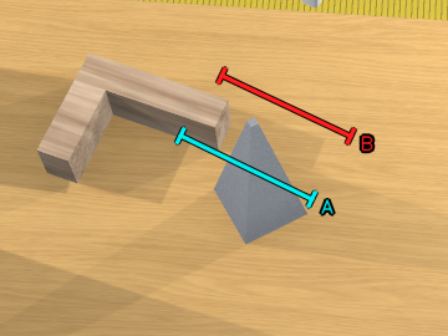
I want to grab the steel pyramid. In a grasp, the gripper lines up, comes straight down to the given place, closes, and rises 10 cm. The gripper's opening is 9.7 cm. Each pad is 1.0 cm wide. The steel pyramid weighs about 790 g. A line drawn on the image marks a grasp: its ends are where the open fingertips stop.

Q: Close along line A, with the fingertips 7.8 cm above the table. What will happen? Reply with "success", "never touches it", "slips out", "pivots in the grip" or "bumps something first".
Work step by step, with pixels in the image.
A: Open fingertips: [180, 135] and [311, 199]
Way in: clear.
The fingers overlap it by 1.1 cm from their tips.
They meet a corner or a slope.
That's too steep for friction to hold.
Answer: slips out
